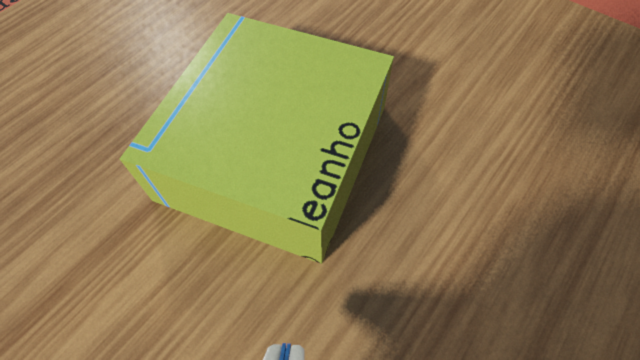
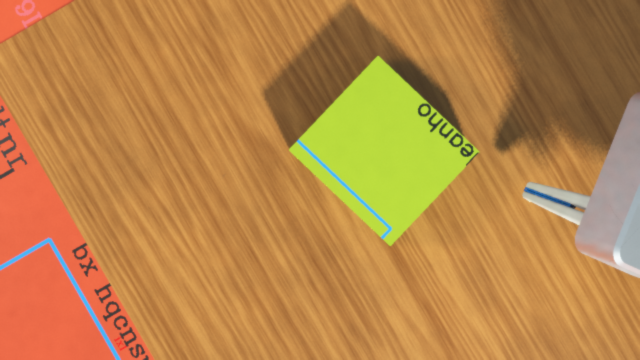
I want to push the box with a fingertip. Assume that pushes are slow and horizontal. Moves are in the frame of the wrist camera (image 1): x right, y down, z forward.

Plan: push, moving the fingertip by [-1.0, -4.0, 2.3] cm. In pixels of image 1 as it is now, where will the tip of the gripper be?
[258, 184]

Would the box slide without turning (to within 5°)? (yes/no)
yes

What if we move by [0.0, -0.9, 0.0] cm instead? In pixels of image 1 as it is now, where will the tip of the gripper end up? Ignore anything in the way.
[286, 315]

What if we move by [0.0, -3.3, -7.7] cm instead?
[184, 318]
